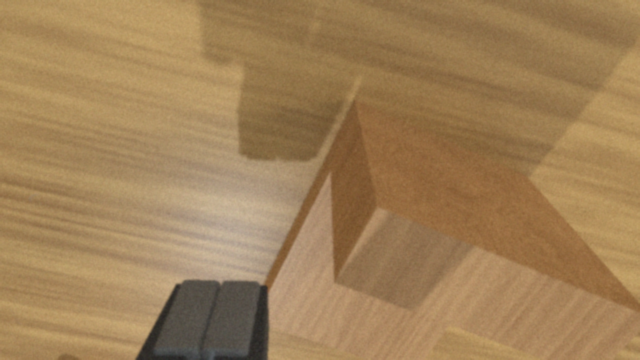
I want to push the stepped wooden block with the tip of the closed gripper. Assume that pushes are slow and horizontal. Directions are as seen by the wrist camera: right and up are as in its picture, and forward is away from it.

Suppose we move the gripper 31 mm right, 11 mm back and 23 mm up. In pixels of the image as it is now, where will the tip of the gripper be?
(358, 214)

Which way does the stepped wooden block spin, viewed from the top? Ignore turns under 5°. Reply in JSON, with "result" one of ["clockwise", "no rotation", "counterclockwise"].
{"result": "clockwise"}

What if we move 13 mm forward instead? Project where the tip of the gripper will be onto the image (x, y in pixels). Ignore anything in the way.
(233, 295)

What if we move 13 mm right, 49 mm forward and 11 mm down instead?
(289, 301)
